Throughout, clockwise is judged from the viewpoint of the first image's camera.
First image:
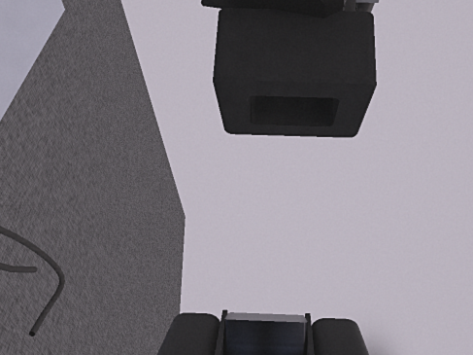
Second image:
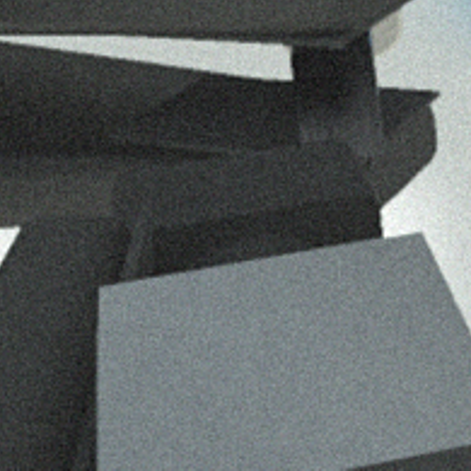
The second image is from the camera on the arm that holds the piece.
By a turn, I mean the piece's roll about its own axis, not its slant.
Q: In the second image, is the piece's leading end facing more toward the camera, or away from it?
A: Away

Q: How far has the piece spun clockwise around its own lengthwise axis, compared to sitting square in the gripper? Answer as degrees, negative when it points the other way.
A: +8

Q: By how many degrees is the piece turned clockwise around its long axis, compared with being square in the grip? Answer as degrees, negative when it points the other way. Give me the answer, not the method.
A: +8
